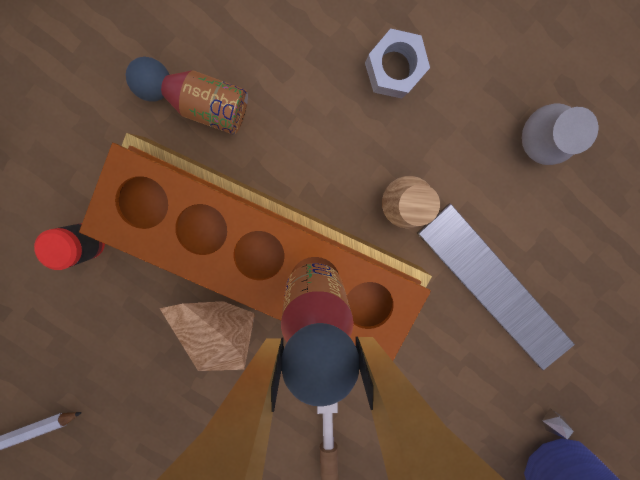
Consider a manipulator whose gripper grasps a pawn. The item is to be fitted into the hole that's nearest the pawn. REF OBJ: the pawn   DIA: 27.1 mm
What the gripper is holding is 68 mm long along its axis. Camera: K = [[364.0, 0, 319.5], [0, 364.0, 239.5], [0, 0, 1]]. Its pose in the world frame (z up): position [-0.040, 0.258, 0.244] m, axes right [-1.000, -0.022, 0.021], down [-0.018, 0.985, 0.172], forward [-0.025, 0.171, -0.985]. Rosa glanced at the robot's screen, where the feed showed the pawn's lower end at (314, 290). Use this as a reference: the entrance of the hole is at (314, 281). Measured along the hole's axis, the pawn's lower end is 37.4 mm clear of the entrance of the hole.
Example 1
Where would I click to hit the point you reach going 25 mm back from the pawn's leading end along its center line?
(316, 316)
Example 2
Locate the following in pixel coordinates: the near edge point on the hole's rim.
(314, 256)
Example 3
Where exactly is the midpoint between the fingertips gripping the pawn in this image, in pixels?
(319, 346)
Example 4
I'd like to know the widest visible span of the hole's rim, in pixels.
50
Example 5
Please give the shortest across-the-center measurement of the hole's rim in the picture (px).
48
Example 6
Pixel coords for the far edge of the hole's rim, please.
(315, 305)
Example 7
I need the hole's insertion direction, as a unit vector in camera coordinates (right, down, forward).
[-0.02, -0.17, 0.98]
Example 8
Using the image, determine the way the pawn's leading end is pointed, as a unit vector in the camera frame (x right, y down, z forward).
[-0.05, -0.27, 0.96]
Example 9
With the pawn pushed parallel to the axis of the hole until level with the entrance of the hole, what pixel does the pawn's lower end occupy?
(314, 270)
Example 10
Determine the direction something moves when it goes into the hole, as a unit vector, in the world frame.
[0.00, 0.00, -1.00]
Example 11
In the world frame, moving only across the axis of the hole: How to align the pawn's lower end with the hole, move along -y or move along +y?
+y
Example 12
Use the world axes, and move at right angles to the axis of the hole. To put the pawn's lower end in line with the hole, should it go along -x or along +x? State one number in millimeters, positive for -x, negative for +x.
0.5
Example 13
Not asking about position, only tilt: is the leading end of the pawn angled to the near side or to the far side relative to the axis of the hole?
near side
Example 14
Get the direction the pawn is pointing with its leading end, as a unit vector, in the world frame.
[0.03, -0.10, -0.99]
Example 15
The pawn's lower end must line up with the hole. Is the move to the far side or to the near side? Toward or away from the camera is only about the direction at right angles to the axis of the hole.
far side
